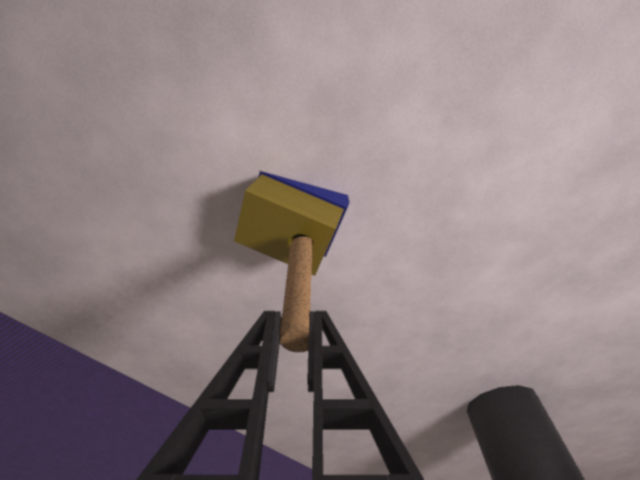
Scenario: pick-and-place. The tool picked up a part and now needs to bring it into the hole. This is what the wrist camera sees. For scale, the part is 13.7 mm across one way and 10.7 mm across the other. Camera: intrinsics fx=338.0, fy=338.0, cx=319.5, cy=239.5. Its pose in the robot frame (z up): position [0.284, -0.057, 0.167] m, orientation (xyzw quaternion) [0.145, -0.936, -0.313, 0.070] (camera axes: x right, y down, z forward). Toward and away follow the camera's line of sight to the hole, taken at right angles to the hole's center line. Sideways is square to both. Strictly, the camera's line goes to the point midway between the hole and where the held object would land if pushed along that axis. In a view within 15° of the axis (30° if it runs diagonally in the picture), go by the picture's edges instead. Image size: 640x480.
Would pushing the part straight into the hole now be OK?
Not yet. Tilt the part's back end 14 deg to the left, pivoting on its tip. Twist it 18 deg clockwise, as seen from its back end. Move the part 1.2 mm to the left and 3.8 mm away from the viewer. Then slide it straight in.

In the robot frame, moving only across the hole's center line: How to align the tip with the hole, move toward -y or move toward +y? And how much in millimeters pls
+y, 3.7 mm

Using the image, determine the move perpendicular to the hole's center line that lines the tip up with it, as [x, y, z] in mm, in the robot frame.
[1.5, 3.7, -0.5]

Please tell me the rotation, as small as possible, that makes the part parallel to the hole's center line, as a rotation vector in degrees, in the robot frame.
[0, 14, 0]

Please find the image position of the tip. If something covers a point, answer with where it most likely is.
(303, 247)

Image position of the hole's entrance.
(301, 246)

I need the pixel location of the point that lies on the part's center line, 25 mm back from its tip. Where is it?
(301, 282)

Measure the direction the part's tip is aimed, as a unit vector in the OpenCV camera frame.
[0.00, -0.59, 0.80]

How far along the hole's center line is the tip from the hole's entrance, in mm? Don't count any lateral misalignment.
4.6 mm

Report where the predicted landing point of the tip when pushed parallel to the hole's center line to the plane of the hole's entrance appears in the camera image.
(306, 242)

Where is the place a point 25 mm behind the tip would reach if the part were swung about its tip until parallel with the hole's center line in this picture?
(288, 278)
